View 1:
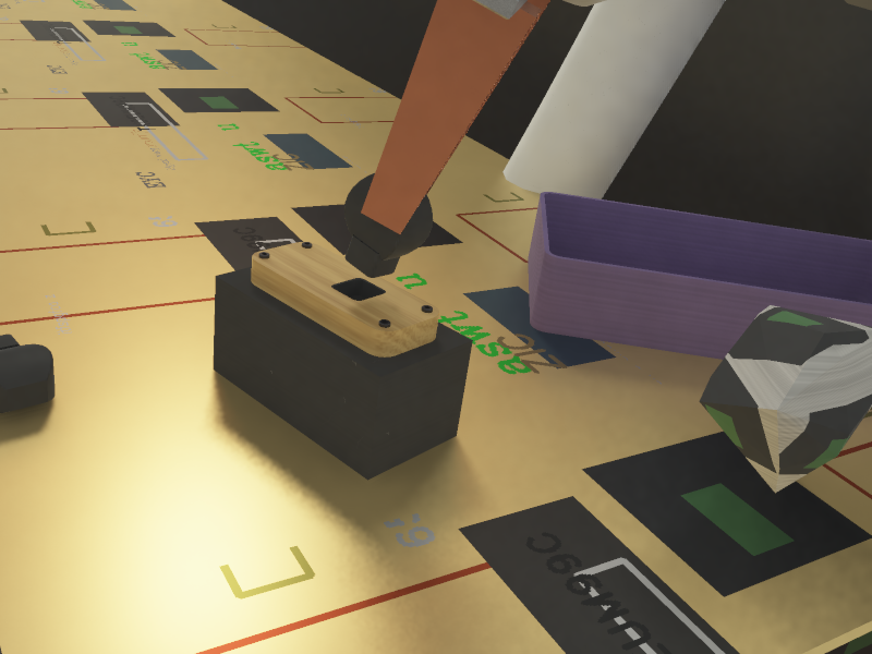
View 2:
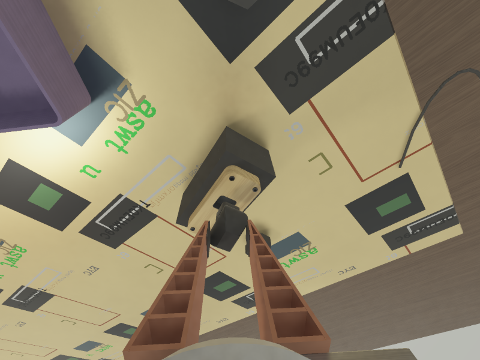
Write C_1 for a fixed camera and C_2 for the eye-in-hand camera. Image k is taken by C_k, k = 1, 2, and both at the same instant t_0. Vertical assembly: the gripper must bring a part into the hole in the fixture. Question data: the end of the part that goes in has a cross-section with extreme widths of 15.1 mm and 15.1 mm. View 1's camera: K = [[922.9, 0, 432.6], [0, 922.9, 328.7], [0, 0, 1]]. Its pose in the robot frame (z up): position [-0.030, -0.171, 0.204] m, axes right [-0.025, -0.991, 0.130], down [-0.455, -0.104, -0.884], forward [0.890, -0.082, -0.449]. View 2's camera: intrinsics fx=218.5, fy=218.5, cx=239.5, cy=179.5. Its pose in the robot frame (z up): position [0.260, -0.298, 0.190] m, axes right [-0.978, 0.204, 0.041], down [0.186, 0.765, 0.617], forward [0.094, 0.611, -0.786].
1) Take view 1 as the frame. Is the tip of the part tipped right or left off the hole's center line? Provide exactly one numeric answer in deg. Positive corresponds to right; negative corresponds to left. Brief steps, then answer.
Tip at (369, 266)
10 mm back along its center line: (377, 243)
If it were straight, that would be at (371, 241)
The difference has a component of 6.1 px right
At about 2.7 px/mm, that's 6.1 / 2.7 = 2.3 mm
Its tail end leans asin(2.3 / 10) = 13° that way, so its tip points left
Final answer: -13
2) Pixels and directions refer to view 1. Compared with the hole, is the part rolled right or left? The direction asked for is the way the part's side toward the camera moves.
right
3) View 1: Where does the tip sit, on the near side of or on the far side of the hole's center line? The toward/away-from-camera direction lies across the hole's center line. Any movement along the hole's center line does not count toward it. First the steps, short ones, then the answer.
View 1: tip at (369, 266), hole at (358, 289)
View 2: tip at (227, 211), hole at (224, 204)
Let g be the gap along the axis, d the offset away from view 1's camera, and s the offset to the right in view 1
s ≈ 3.1 mm
In view 1 it looks 9.1 mm out along the axis: 0.91 g + 0.42 d = 9.1
In view 2 it looks 2.8 mm across the axis (right is positive): -0.97 d - 0.26 s = 2.8
Solving: g = 11.7 mm, d = -3.7 mm
Final answer: near side
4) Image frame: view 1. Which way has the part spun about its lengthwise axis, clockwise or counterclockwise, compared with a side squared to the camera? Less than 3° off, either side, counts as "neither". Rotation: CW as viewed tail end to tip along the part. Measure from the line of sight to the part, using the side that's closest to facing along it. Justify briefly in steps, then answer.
Across its tip, its midline runs from (356, 256) to (382, 276)
Square to the camera, that would run from (351, 259) to (386, 272)
So it's rolled about 34° clockwise
Final answer: clockwise
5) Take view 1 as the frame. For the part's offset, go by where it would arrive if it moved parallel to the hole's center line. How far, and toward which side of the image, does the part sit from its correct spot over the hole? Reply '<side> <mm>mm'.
right 3.1mm
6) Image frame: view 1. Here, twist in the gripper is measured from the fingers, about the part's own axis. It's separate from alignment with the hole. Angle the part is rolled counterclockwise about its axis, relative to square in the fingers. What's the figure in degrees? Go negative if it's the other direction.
-27
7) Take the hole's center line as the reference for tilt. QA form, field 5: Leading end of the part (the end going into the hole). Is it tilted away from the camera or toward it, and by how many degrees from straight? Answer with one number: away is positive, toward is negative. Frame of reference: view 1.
3°
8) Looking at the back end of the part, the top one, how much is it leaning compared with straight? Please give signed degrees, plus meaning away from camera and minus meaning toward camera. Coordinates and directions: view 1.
-3°
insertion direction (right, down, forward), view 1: [-0.13, 0.88, 0.45]
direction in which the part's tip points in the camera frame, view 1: [-0.35, 0.81, 0.46]
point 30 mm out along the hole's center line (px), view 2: (224, 232)
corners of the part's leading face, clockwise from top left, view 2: (223, 200), (239, 207), (231, 220), (216, 214)
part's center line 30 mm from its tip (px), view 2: (227, 235)
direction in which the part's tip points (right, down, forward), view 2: [-0.04, -0.42, 0.91]
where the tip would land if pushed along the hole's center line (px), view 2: (228, 201)
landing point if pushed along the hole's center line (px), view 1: (366, 293)
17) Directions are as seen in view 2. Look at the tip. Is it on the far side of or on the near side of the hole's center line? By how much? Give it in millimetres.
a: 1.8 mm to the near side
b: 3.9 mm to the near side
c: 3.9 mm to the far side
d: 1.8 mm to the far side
b
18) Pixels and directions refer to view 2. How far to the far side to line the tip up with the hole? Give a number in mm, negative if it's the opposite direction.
3.9
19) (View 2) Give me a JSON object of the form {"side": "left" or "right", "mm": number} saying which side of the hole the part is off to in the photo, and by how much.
{"side": "right", "mm": 2.8}
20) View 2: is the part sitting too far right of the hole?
yes
